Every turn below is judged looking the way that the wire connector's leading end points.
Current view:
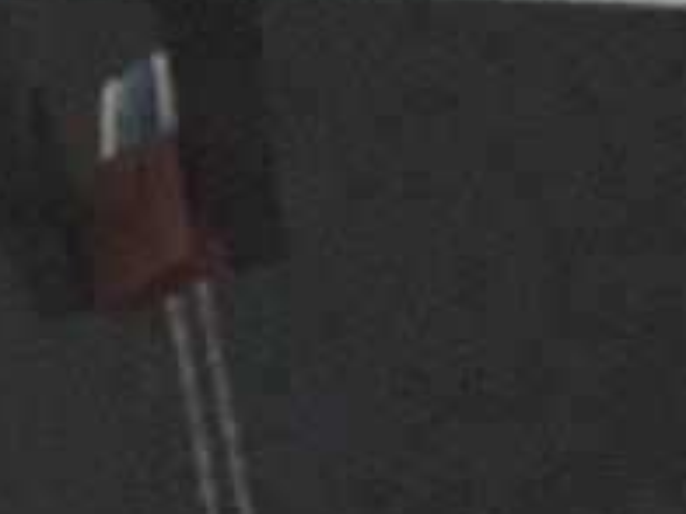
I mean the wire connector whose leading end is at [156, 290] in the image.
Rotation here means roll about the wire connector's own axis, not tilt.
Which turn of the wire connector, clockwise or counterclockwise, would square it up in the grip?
counterclockwise

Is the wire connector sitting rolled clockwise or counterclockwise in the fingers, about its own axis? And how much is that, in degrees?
clockwise, 29°
